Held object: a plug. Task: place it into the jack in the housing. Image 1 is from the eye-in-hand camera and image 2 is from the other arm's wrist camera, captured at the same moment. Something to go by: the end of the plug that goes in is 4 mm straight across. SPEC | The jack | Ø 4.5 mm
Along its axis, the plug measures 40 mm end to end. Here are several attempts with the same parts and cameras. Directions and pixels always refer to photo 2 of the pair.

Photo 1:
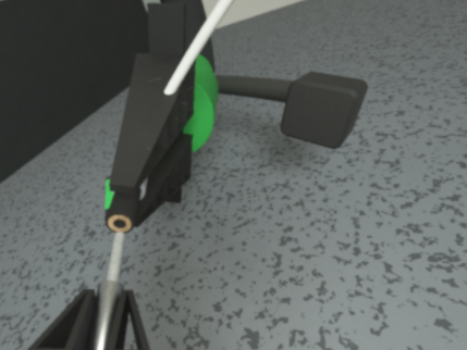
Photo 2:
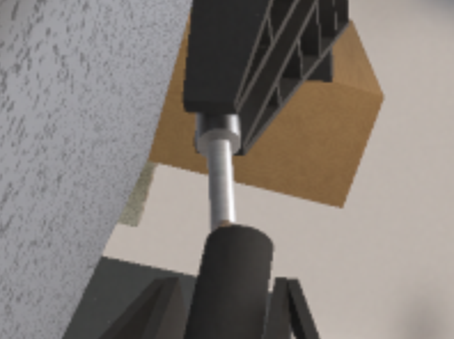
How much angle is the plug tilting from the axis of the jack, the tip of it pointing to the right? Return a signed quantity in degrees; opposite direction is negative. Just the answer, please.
12
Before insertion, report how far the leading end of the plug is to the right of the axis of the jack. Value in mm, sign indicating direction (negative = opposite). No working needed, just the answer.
-2.8
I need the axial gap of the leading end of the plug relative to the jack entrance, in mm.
1.9 mm

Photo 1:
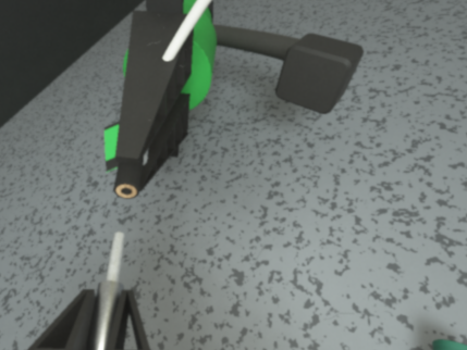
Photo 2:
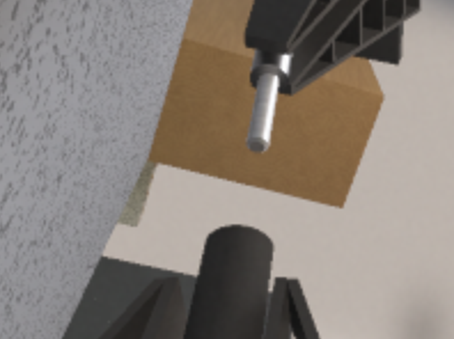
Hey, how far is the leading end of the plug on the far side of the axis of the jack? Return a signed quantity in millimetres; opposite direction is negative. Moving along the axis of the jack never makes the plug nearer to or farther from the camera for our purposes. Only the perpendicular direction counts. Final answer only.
-0.2
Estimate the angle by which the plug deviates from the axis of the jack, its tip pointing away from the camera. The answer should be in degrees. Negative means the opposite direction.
0
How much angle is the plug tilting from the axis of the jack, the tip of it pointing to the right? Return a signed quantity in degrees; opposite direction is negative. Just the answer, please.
0
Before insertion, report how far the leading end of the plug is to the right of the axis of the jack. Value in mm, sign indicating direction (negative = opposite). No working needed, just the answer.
0.0
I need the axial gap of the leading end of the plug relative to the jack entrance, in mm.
19.1 mm
